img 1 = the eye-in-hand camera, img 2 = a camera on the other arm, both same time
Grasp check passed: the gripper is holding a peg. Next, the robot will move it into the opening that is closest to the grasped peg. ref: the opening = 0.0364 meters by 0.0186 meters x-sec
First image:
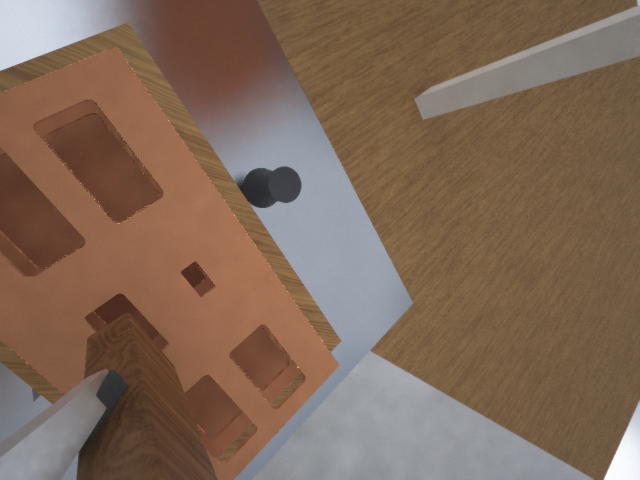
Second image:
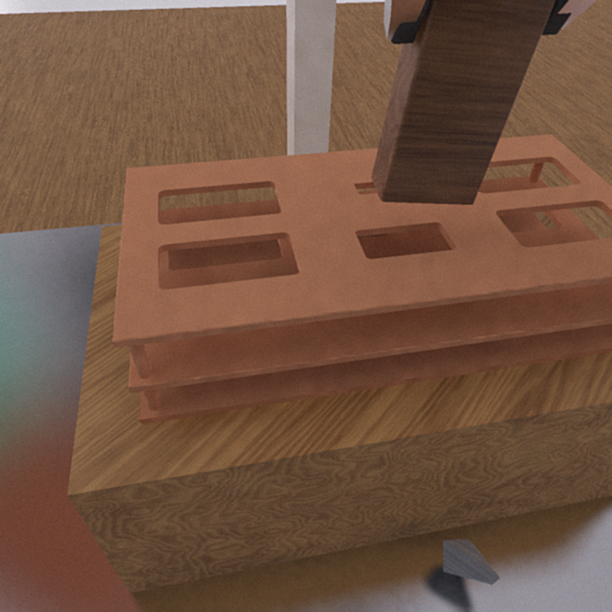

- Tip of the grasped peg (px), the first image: (133, 354)
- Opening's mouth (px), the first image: (129, 332)
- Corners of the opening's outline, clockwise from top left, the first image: (81, 318), (120, 291), (170, 344), (136, 372)
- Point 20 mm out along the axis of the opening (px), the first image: (129, 347)
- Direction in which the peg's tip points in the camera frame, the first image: [-0.55, -0.15, 0.82]
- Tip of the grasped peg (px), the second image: (421, 190)
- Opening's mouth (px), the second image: (404, 239)
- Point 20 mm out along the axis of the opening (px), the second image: (413, 196)
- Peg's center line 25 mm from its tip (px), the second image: (442, 124)
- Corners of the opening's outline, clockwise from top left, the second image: (354, 230), (439, 221), (457, 249), (367, 259)
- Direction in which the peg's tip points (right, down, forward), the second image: [-0.12, 0.72, 0.69]
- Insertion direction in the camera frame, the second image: [-0.02, 0.72, 0.70]
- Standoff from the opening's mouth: 22.3 mm
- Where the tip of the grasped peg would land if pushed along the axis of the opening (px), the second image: (411, 239)
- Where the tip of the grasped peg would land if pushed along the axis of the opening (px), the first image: (132, 337)

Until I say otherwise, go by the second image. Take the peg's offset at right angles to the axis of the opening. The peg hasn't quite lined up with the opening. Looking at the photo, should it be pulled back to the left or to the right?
It should be pulled back to the left.

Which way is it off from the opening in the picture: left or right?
Right

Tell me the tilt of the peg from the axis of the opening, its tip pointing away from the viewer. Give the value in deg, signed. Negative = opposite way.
-2

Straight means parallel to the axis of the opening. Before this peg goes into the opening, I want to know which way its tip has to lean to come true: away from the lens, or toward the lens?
Away from the lens

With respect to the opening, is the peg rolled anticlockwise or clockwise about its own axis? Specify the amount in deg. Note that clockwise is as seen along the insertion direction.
4 degrees clockwise

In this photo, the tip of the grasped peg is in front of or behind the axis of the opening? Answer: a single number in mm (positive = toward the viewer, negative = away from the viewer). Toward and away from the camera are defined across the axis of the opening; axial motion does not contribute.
-1.0

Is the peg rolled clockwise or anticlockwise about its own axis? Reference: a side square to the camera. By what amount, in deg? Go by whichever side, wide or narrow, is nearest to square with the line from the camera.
26 degrees anticlockwise

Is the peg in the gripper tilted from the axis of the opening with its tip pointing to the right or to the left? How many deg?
6 degrees left

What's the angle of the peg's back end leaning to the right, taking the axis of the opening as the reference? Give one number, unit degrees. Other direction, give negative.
6
